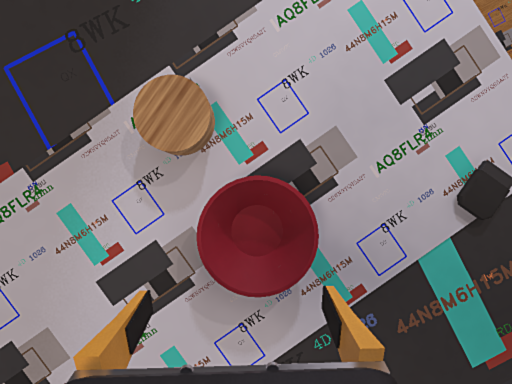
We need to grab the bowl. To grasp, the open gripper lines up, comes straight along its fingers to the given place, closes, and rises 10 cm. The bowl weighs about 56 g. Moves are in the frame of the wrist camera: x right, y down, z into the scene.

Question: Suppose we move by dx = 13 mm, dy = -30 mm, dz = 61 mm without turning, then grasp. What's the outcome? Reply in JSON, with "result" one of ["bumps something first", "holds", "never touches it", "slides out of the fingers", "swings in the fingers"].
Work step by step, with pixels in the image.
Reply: Open fingertips: (196, 235) and (318, 232)
Their height above the table: 17 mm
Way in: clear.
The fingers overlap it by 17 mm from their tips.
Width at the pads: 96 mm
Once gripped, the pads press on it head-on.
Weight: about 56 g
Center of mass: (257, 232)
The pads can hold that.
Answer: {"result": "holds"}

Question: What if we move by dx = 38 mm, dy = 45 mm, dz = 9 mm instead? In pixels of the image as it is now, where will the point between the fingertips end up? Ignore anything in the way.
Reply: (295, 361)

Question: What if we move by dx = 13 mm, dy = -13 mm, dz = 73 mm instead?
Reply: (257, 250)
